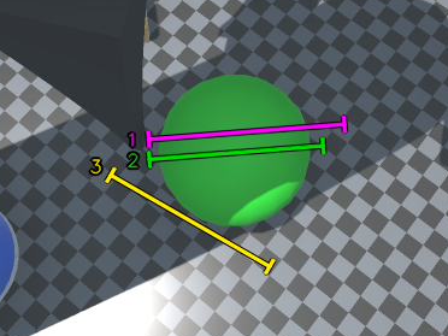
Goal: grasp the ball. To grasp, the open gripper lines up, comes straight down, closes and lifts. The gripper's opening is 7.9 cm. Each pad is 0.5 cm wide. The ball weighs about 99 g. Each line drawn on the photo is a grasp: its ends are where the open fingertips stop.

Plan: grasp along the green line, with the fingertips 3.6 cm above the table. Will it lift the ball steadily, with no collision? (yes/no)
yes
